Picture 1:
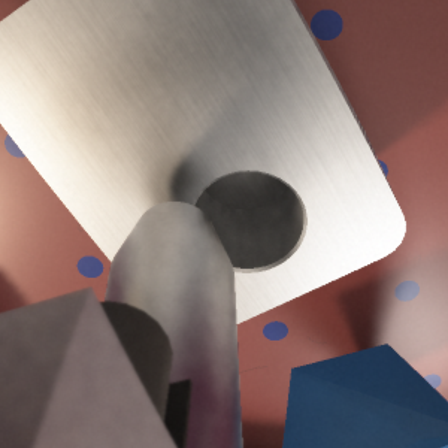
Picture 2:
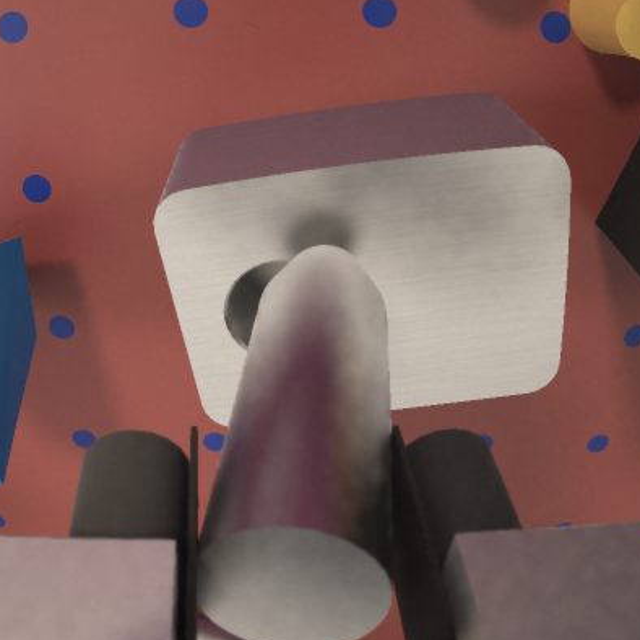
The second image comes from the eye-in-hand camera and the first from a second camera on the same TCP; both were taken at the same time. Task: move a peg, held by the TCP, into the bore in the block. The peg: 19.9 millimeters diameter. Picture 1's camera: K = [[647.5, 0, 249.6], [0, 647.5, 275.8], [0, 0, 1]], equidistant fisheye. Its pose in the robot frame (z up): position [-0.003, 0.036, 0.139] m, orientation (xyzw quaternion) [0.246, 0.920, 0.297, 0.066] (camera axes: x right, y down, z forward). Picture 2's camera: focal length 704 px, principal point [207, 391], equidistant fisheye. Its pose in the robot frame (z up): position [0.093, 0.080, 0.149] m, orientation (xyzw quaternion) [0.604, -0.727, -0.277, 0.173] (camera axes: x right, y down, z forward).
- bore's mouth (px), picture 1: [247, 224]
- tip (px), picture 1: [175, 233]
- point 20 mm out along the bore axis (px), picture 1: [250, 289]
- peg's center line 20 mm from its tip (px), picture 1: [169, 315]
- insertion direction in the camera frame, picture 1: [-0.02, -0.58, 0.82]
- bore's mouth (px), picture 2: [282, 312]
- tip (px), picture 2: [325, 281]
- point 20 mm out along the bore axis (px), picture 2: [283, 377]
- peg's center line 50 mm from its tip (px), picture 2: [302, 495]
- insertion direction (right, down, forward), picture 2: [0.08, -0.61, 0.79]
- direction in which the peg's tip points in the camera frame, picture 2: [0.19, -0.60, 0.78]
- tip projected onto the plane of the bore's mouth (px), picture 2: [323, 260]
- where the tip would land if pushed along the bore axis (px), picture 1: [178, 211]

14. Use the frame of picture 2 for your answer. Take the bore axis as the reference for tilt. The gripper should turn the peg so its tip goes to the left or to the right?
So the tip goes to the left.

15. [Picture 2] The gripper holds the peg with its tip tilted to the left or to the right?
The tip is tilted to the right.

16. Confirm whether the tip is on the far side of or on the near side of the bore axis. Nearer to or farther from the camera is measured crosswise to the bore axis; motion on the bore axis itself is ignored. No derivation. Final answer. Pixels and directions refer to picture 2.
near side

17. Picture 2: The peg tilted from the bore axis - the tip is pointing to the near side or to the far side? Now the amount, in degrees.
far side, 1 degree

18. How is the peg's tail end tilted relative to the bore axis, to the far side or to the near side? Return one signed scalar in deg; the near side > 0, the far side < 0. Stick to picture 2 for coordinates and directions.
1

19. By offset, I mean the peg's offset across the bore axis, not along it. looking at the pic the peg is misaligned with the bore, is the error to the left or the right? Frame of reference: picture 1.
to the left

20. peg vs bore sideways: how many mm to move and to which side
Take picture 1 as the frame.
12.9 mm, right
